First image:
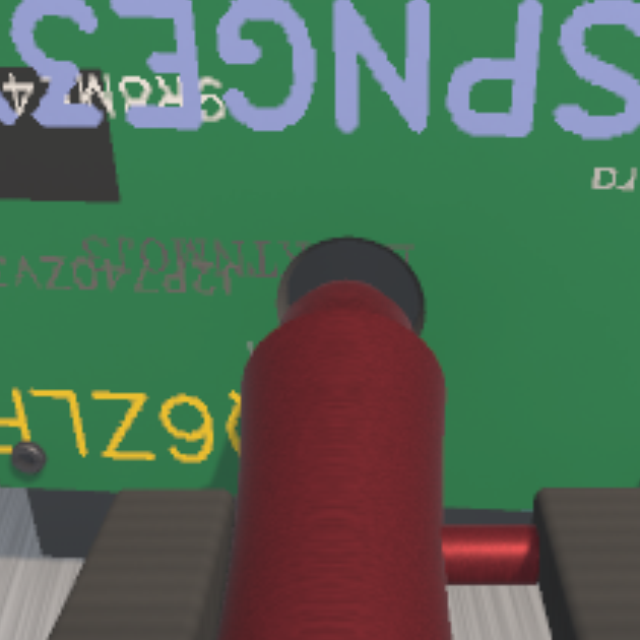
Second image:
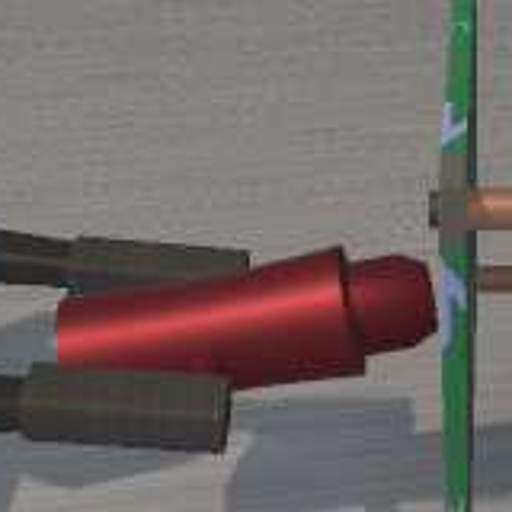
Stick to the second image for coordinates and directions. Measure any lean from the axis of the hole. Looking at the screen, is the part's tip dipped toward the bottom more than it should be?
No

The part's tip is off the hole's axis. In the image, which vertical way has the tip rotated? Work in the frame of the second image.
Up
